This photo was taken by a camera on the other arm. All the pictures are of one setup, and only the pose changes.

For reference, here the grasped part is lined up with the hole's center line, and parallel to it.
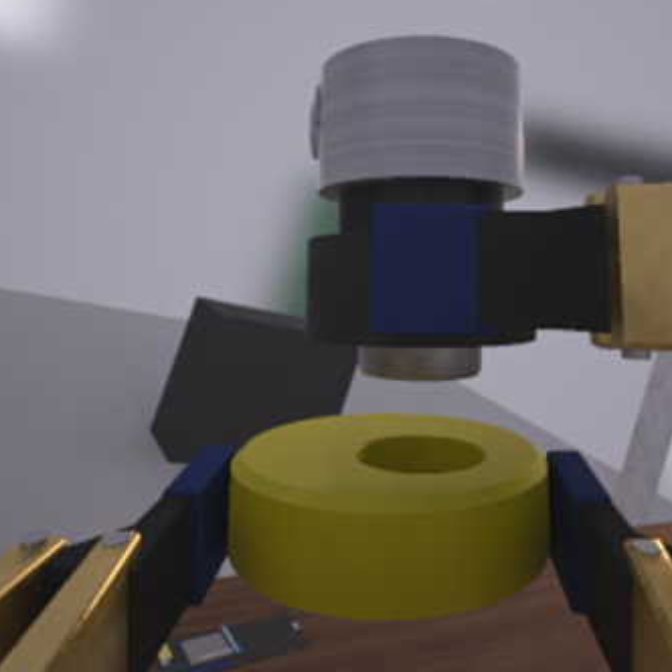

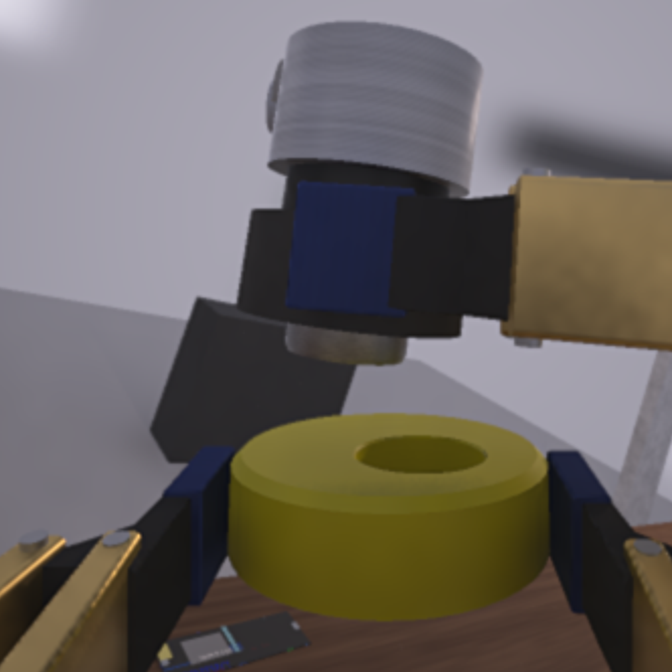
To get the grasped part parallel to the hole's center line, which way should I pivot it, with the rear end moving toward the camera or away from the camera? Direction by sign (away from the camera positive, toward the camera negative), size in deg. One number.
+2
